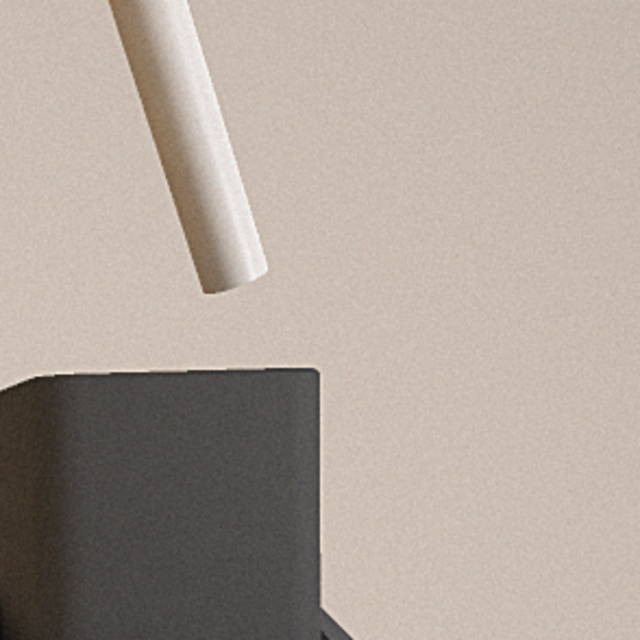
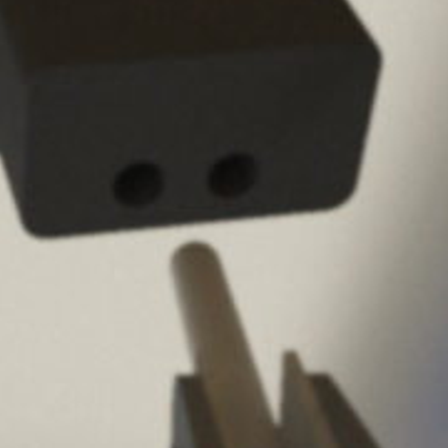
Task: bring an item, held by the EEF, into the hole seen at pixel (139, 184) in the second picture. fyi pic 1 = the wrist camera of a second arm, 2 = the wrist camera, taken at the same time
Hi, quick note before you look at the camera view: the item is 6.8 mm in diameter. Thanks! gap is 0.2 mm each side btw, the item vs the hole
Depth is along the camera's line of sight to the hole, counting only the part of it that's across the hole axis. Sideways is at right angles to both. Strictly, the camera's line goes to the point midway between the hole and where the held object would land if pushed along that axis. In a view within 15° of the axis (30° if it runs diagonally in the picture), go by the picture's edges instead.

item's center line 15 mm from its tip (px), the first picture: (188, 132)
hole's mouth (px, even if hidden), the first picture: (195, 380)
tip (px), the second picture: (194, 266)
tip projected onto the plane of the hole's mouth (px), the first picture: (236, 382)
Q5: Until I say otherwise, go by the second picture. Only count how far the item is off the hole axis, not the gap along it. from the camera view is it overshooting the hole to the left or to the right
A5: to the right
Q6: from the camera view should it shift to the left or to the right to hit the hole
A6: to the left
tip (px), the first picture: (235, 280)
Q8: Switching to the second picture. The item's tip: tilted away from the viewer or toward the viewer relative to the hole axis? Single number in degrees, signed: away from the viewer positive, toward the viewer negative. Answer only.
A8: 25
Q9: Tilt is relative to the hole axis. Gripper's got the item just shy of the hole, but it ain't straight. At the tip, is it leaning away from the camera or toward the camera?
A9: Away
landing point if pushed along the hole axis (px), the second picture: (174, 218)
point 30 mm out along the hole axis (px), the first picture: (190, 58)
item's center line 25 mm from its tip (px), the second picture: (213, 330)
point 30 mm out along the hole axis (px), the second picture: (202, 336)
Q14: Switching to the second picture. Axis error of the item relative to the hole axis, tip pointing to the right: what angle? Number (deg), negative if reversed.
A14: 2
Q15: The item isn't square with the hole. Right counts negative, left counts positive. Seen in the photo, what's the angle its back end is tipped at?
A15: 2°
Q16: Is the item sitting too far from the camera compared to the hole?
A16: Yes
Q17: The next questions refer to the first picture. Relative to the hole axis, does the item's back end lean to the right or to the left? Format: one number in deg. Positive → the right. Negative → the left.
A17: -17
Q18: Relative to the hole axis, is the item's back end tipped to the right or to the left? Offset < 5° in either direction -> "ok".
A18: left
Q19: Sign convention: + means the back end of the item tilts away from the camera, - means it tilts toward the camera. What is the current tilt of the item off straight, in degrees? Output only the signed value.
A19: -19
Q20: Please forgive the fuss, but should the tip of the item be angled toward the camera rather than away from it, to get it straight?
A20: Yes
